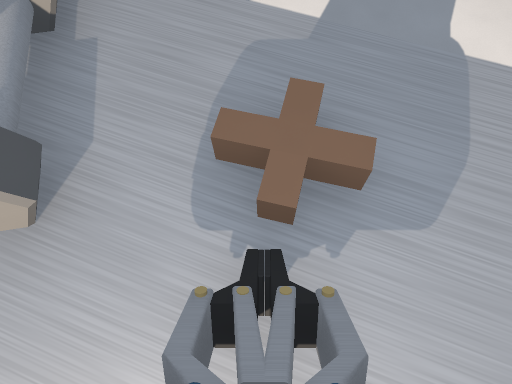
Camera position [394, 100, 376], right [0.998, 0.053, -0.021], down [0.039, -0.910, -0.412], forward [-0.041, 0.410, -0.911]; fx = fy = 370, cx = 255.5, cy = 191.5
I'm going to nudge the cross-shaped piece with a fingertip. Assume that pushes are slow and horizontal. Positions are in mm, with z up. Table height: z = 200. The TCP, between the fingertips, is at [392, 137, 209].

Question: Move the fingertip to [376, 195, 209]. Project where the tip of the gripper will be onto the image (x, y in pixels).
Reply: [237, 157]

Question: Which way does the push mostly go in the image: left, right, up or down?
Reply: up

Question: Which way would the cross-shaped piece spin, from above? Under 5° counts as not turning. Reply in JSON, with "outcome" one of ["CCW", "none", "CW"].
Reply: {"outcome": "CW"}
